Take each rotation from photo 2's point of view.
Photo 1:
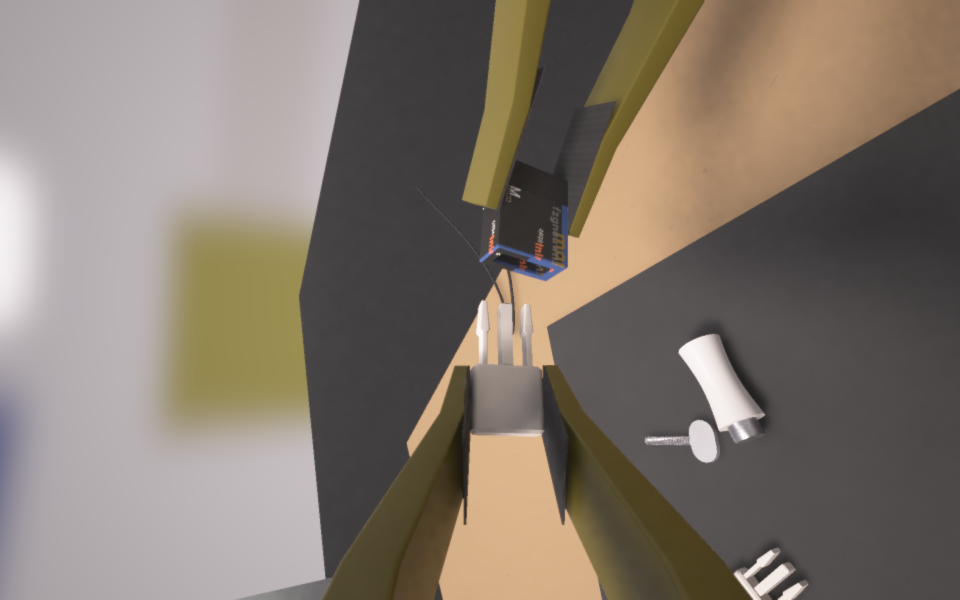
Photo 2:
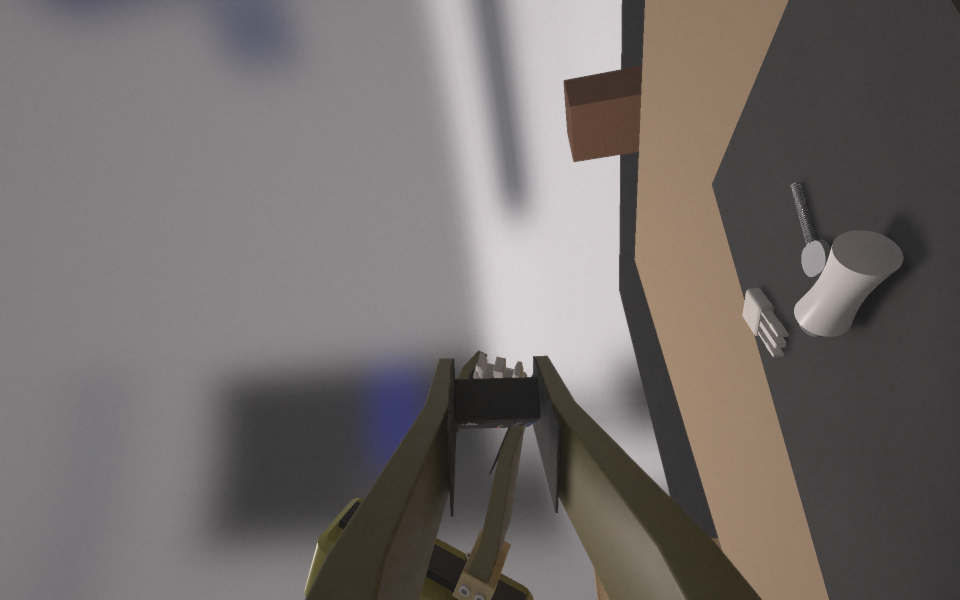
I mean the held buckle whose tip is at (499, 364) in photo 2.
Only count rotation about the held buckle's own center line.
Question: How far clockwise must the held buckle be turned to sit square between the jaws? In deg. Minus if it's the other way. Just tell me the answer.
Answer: 11

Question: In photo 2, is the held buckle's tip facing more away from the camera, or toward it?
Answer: Toward
